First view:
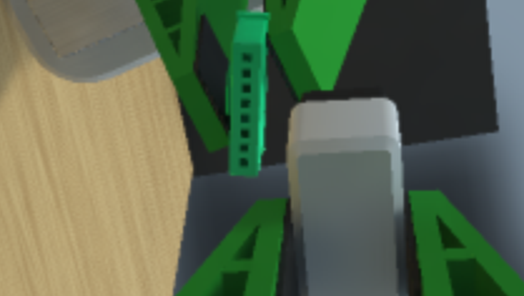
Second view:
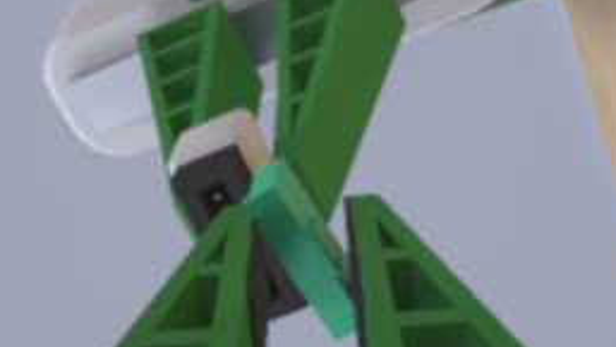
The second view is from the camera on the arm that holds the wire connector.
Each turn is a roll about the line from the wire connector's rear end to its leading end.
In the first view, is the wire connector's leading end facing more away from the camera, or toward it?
Toward
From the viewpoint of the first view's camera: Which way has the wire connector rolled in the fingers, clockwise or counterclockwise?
Clockwise
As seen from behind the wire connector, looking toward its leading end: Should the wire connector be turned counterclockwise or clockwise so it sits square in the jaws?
Clockwise
